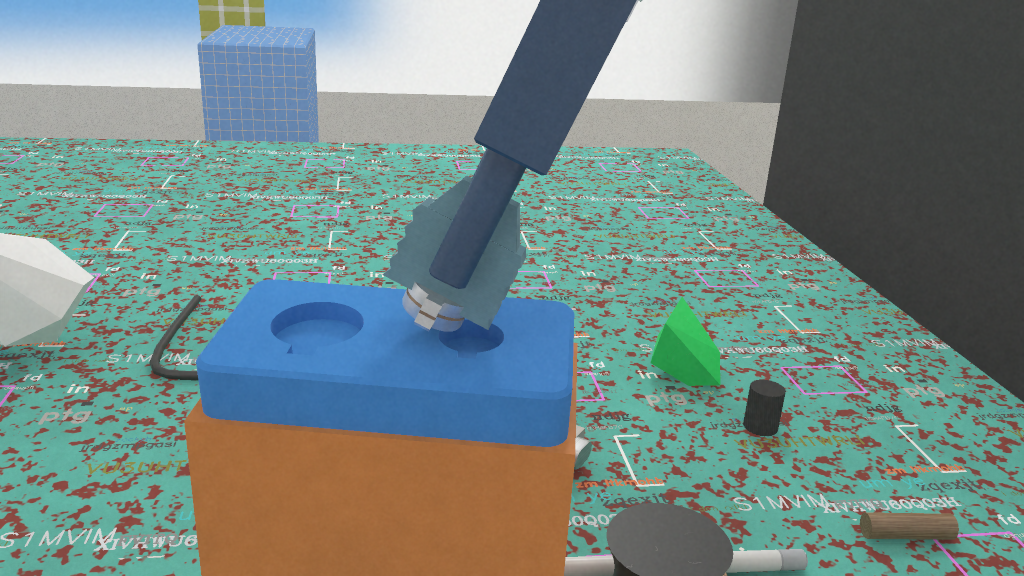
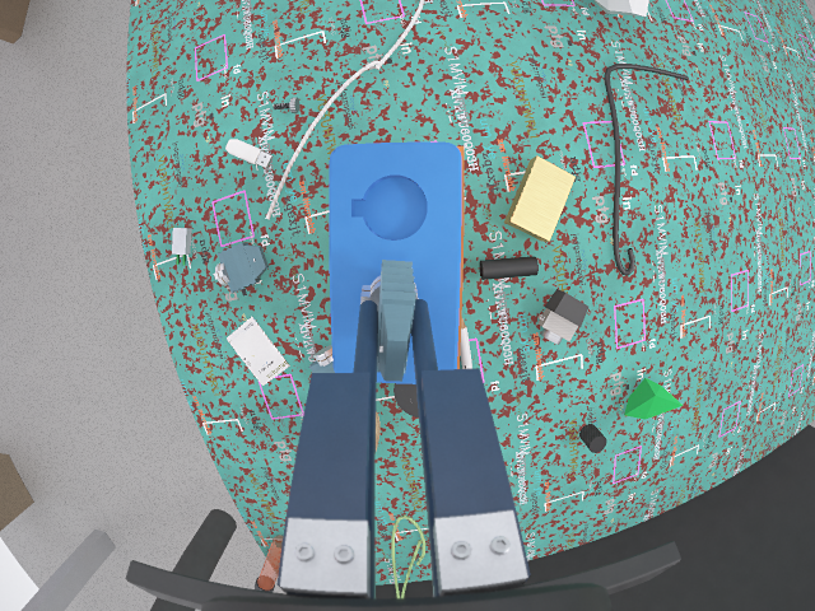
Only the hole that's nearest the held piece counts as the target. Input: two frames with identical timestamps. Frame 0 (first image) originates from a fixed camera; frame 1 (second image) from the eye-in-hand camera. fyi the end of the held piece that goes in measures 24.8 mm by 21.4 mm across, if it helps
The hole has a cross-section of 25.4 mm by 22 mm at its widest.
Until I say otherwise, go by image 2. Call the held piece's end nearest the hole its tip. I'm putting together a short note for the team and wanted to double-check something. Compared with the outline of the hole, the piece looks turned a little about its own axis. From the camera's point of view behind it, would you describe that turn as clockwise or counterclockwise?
Clockwise

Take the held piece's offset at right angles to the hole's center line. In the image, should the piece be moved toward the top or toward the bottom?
Bottom

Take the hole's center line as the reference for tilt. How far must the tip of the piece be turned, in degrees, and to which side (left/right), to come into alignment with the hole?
7.0 degrees, right

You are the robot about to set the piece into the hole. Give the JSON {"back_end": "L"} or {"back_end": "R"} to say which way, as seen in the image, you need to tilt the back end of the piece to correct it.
{"back_end": "L"}

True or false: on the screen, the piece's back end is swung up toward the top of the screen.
False

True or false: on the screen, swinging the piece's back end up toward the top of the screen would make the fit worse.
False

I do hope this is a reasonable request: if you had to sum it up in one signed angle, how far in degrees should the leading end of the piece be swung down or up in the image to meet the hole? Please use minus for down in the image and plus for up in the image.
-23.1°
